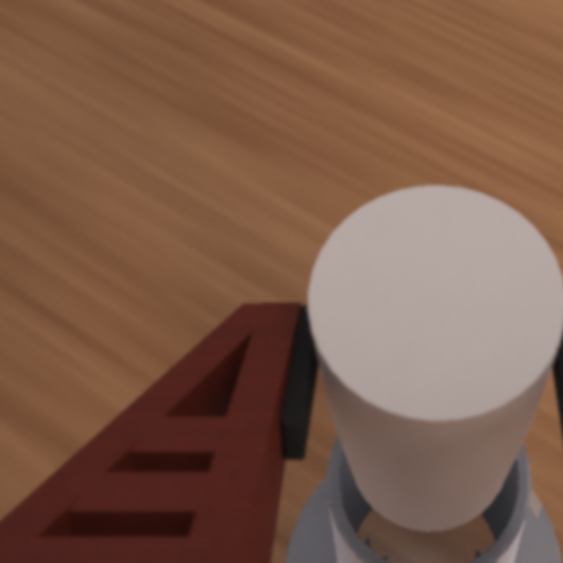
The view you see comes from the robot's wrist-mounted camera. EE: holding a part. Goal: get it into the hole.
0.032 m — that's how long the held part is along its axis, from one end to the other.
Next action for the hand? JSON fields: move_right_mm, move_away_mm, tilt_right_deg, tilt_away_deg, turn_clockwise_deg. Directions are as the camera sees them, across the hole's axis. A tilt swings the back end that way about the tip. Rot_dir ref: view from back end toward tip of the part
{"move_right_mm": 0.1, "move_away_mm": 0.0, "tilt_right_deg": 0, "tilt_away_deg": 0, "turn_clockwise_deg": 0}
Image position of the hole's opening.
(429, 474)
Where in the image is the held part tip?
(429, 447)
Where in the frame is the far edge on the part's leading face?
(433, 371)
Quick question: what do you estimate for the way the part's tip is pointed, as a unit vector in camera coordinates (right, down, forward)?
[-0.02, 0.65, 0.76]
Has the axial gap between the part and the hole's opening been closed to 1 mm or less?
no
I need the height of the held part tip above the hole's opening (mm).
8 mm
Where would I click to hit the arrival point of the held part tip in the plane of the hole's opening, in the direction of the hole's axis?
(428, 475)
